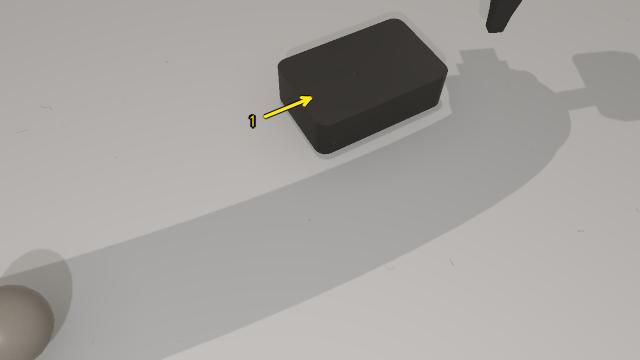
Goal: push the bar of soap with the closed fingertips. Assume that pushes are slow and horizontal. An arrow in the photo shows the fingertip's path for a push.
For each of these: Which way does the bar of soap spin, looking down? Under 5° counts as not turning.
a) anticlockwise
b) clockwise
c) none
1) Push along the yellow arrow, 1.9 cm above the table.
c
